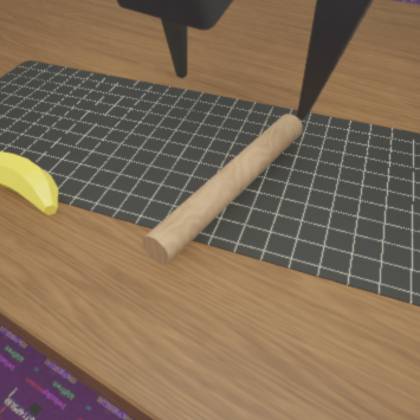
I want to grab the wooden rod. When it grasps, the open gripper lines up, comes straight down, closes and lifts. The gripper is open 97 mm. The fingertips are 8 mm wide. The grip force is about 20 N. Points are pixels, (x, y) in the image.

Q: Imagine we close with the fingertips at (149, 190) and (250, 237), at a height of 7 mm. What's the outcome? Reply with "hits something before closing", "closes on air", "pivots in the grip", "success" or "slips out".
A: success
